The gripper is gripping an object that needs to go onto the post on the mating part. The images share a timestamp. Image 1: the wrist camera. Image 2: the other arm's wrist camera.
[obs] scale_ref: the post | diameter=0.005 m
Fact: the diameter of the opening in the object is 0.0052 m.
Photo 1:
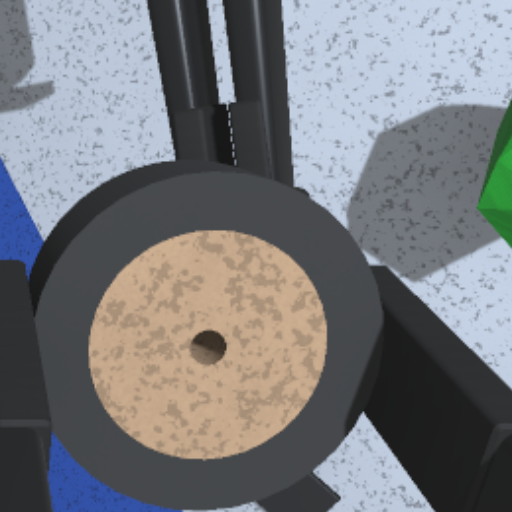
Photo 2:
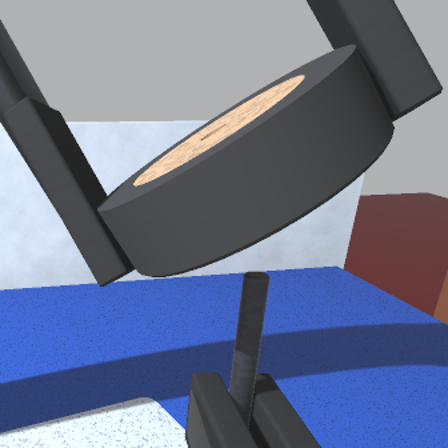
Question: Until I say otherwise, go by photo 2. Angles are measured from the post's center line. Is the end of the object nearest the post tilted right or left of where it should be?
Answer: right

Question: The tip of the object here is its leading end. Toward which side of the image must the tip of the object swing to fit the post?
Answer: Left

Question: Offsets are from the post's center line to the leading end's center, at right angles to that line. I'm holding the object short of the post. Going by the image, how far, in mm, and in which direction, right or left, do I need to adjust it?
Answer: 2.5 mm, right

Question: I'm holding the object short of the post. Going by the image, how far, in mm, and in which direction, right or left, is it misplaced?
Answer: 2.5 mm, left
